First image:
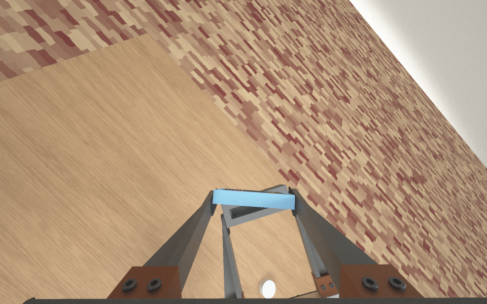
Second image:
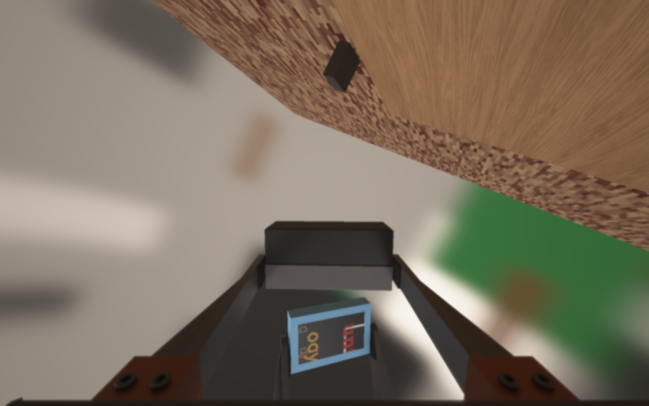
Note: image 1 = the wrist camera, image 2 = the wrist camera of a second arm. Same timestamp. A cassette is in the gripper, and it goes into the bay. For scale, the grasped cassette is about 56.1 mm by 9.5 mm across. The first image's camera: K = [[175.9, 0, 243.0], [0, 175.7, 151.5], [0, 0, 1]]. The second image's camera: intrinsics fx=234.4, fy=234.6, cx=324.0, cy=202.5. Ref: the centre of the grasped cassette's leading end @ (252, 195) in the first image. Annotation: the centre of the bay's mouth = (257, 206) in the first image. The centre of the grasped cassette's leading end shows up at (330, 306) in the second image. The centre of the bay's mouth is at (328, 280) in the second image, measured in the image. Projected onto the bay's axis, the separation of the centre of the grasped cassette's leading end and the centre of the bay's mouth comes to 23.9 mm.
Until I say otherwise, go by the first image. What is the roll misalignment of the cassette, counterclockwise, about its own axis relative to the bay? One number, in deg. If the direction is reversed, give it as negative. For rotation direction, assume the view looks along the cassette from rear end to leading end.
-20.6
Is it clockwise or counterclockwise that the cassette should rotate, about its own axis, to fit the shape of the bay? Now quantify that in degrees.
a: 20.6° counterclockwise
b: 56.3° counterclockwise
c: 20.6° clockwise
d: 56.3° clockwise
a
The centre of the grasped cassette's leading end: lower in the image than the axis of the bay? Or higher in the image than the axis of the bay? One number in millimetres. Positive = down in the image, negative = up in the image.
-12.4
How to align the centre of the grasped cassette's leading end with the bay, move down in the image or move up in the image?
Down
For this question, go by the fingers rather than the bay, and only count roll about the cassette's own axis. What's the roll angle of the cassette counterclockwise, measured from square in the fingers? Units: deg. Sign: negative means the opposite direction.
-5.1
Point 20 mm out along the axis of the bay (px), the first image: (258, 209)
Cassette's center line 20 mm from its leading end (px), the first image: (253, 197)
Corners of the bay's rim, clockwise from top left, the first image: (228, 209), (281, 193), (285, 202), (231, 219)
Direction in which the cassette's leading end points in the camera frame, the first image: [0.03, 0.17, 0.98]
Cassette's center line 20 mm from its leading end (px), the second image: (330, 334)
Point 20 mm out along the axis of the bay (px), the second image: (328, 312)
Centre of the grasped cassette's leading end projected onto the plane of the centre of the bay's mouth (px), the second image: (330, 272)
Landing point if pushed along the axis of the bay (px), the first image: (252, 193)
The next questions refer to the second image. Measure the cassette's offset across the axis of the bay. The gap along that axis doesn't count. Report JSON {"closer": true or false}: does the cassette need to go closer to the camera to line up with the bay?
{"closer": true}
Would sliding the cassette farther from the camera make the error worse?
Yes
